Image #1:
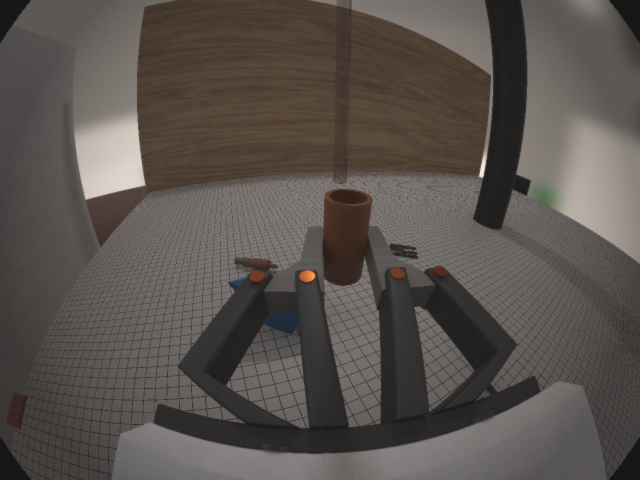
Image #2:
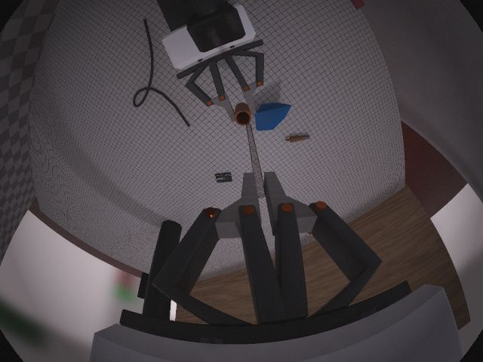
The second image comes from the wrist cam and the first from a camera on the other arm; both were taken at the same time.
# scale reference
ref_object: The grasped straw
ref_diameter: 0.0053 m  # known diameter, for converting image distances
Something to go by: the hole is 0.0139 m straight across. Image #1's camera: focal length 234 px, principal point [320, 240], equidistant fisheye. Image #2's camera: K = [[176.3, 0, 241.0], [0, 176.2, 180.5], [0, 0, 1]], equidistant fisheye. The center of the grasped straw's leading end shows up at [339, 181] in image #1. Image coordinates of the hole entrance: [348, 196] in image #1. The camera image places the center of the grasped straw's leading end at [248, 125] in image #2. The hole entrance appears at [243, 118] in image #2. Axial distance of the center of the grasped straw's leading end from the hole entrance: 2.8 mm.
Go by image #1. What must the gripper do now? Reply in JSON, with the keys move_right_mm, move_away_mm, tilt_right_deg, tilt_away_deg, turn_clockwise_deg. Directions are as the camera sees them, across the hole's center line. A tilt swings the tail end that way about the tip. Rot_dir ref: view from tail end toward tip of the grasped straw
{"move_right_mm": 3.6, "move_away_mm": -8.2, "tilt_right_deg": 1, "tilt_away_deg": 2, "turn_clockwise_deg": 0}
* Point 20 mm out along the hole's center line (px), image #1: [352, 140]
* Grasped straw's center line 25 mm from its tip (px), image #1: [342, 117]
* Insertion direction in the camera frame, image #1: [-0.02, 0.86, 0.51]
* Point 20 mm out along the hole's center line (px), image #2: [243, 124]
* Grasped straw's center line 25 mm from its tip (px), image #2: [250, 134]
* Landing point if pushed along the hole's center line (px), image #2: [248, 124]
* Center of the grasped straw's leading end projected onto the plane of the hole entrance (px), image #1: [339, 188]

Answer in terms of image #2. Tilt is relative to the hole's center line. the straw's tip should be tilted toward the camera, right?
yes
